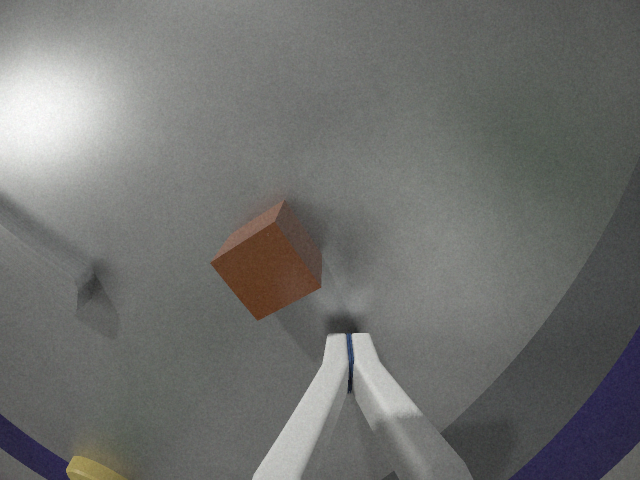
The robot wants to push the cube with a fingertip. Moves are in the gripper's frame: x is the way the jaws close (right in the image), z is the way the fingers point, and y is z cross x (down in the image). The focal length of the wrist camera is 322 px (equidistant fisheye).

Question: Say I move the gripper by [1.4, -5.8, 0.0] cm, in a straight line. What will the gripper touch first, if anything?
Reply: Nothing

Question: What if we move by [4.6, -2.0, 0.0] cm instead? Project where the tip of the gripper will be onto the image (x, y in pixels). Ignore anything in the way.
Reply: [461, 306]

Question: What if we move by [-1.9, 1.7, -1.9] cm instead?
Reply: [302, 410]

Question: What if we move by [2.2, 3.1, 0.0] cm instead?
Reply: [389, 395]

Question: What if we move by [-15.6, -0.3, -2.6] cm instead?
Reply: [27, 350]
